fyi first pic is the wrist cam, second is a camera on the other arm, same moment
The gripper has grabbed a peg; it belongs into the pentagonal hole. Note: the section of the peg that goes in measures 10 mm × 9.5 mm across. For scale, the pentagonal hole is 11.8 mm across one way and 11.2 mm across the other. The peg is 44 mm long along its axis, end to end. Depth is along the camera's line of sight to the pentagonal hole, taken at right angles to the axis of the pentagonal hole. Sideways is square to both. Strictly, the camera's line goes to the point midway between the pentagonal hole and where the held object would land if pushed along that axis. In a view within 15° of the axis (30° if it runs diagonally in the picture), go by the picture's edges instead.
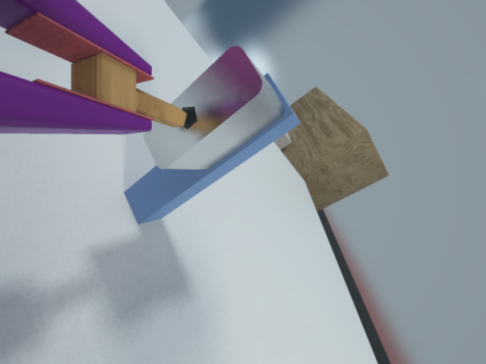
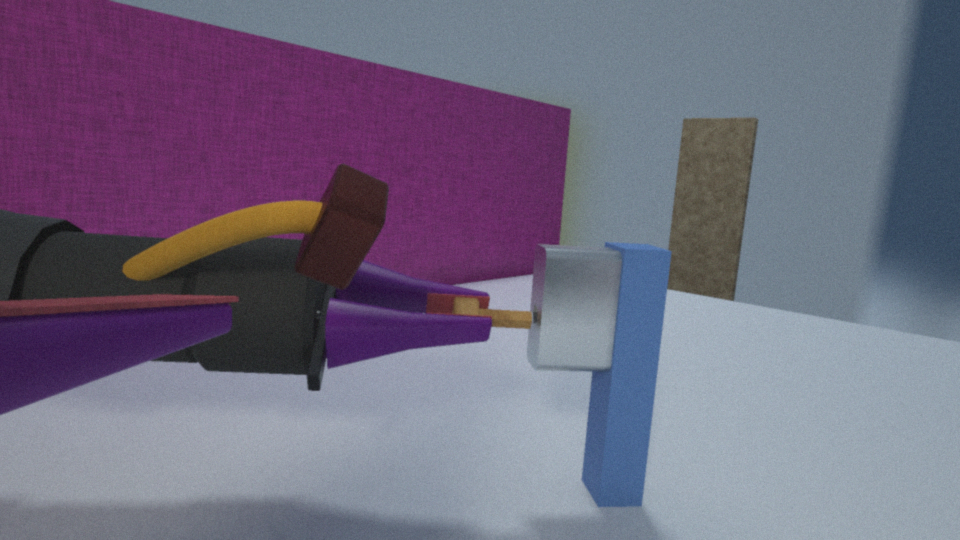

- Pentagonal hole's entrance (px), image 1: (187, 117)
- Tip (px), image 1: (178, 118)
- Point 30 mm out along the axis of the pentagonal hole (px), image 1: (136, 98)
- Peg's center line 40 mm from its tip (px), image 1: (95, 85)
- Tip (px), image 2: (530, 319)
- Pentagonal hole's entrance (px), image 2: (535, 314)
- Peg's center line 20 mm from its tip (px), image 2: (495, 317)
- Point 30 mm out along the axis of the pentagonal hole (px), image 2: (482, 312)
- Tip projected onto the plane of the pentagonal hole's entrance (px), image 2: (534, 319)
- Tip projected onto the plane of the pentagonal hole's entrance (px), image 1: (181, 119)

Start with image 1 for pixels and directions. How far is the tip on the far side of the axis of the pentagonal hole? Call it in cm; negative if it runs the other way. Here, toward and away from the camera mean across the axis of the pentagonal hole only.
0.3

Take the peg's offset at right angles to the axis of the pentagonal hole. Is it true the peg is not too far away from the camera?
No

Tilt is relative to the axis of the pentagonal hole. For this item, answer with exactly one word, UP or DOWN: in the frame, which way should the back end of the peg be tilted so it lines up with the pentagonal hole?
DOWN

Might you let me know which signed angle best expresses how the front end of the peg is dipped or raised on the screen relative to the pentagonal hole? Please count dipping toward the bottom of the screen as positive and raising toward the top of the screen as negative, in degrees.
+2°
